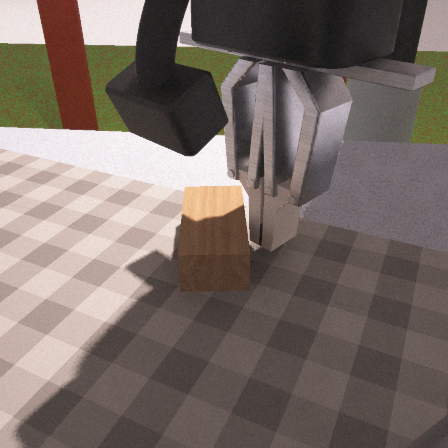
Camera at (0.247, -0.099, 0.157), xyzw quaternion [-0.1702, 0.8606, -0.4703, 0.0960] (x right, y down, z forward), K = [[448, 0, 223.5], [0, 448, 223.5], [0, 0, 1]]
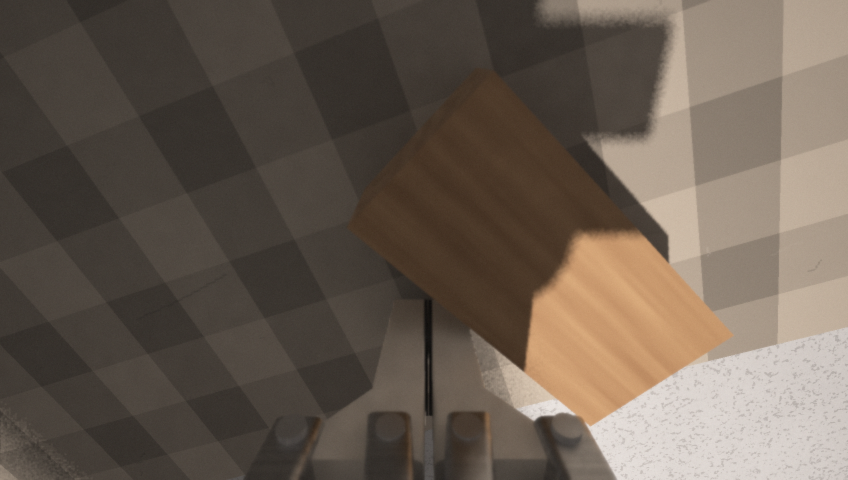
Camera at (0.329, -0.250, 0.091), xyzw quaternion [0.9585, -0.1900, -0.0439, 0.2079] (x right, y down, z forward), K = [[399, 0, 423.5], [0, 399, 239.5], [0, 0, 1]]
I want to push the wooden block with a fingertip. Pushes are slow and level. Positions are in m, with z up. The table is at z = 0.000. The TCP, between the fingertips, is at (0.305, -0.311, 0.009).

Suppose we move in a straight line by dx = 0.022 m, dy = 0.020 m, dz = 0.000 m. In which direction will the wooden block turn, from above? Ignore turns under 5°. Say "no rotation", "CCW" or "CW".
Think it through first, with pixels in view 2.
The push goes from (428, 338) to (484, 243).
In view 2, it goes mostly up.
The center of mass is at (536, 257). Projected to the push's height, it's at (532, 250).
The push's line passes left of the center of mass.
Pushing up, left of the center of mass, turns it clockwise.
Answer: CW
